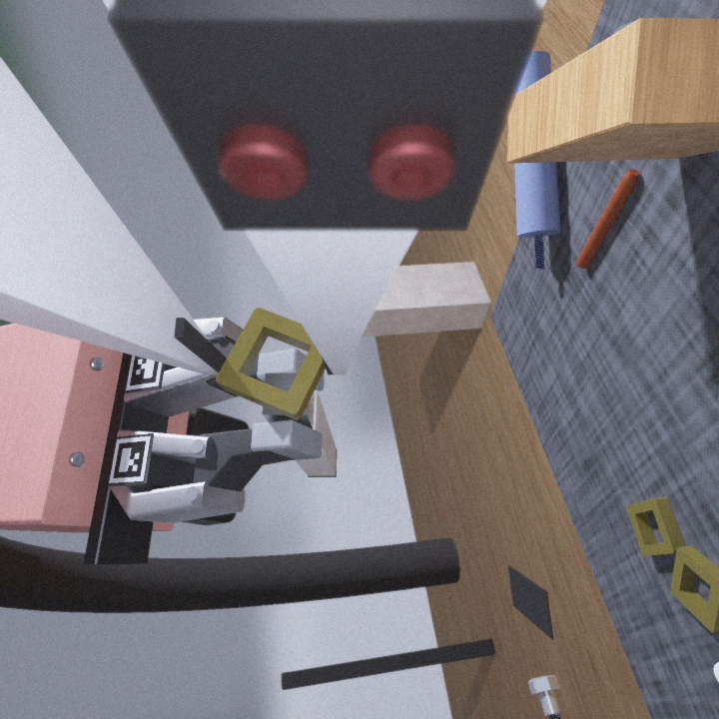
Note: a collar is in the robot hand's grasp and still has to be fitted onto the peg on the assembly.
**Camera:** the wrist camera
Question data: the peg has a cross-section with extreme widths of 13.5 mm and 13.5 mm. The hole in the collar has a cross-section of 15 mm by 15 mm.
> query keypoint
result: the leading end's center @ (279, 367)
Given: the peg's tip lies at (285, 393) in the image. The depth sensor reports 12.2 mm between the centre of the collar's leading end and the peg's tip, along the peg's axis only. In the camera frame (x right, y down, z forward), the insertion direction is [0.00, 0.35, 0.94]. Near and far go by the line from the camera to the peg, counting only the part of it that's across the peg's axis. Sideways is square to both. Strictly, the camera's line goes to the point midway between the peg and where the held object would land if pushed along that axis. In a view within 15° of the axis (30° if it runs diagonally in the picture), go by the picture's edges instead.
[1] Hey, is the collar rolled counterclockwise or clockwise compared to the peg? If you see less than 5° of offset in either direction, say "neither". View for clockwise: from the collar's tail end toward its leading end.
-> clockwise
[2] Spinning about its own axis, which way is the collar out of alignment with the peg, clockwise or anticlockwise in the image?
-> It's out clockwise.
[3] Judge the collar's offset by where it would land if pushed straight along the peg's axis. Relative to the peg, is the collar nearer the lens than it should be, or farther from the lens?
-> Farther
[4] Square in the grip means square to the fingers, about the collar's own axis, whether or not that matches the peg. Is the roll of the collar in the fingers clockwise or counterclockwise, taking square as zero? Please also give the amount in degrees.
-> 23° clockwise
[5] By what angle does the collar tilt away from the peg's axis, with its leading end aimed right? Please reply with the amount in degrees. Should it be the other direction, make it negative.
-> 0
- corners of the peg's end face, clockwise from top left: (265, 372), (308, 372), (306, 414), (262, 414)
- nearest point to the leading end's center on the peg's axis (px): (278, 380)
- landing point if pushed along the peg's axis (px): (286, 380)
